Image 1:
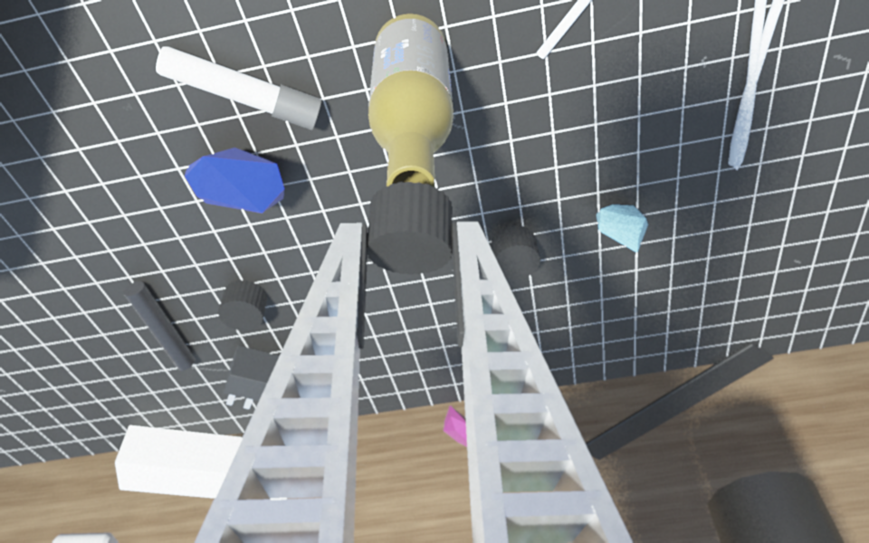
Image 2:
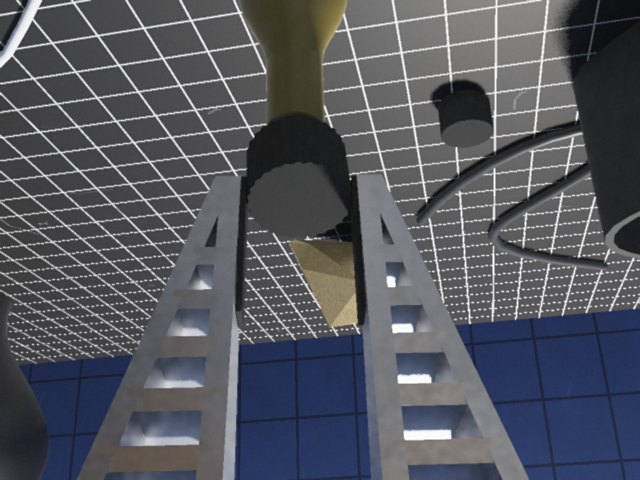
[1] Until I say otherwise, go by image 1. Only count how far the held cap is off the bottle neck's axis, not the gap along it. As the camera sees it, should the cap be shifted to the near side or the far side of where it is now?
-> the near side
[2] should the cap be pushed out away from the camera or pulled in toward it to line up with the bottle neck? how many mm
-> pulled in toward the camera, 1 mm
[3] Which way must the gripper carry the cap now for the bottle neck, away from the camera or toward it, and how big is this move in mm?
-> Toward the camera, 1 mm.
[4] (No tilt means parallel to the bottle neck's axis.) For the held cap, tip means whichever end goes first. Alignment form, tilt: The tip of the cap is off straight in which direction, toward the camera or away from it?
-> The tip is off straight by 19° toward the camera.
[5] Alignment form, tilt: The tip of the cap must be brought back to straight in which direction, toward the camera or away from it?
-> The tip must be brought back 19° away from the camera.
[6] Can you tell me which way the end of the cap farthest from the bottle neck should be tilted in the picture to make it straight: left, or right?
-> Right
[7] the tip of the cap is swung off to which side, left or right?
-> right
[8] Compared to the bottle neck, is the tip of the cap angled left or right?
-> Right.
